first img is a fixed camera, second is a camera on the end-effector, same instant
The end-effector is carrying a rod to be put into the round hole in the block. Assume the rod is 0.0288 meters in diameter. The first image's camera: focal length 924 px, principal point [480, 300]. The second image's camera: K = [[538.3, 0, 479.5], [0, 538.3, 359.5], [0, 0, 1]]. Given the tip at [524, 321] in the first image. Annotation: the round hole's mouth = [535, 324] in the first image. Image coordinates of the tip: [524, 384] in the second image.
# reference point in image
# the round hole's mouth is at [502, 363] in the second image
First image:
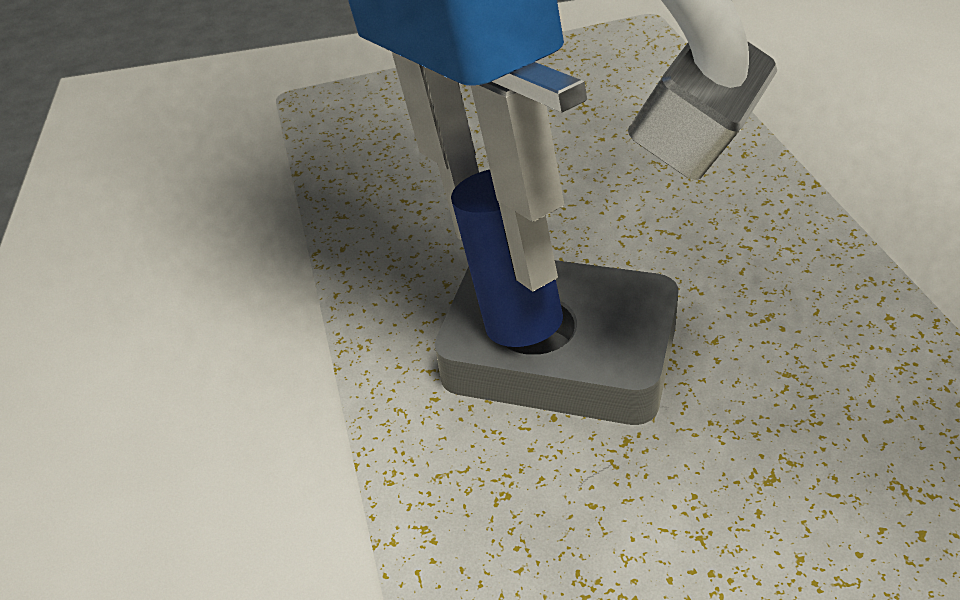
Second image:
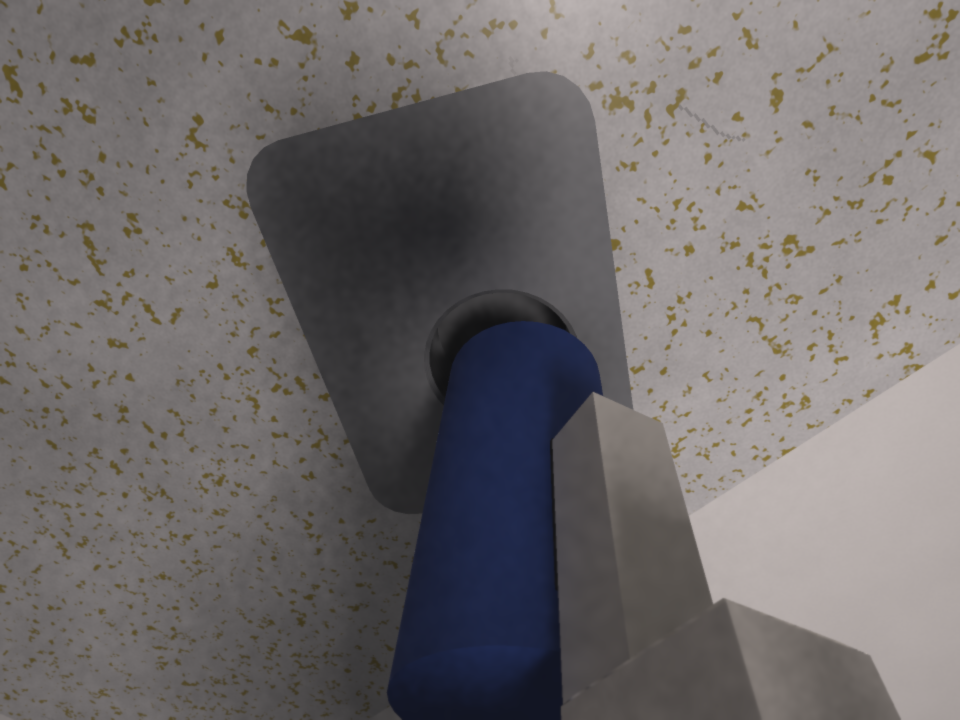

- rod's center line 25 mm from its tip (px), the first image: [511, 266]
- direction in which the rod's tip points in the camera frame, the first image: [0.21, 0.79, 0.57]
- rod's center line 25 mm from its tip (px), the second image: [521, 485]
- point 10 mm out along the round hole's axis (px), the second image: [502, 388]
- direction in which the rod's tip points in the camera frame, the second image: [0.08, -0.60, 0.80]
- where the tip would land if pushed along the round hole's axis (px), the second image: [523, 373]
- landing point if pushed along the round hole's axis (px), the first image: [524, 329]
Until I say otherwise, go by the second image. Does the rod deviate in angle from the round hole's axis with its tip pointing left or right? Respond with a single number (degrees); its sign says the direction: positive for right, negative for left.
3
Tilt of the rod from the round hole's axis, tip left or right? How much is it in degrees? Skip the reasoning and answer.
3 deg right
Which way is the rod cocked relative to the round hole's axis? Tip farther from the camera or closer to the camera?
closer
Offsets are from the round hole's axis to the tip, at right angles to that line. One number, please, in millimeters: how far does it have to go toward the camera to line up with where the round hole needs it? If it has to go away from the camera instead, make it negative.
+2.4 mm
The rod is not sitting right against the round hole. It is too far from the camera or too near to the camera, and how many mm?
Too far from the camera, by 2.4 mm.
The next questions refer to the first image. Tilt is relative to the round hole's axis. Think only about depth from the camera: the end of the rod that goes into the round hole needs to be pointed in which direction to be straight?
Away from the camera
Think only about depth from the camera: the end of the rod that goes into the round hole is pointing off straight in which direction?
Toward the camera
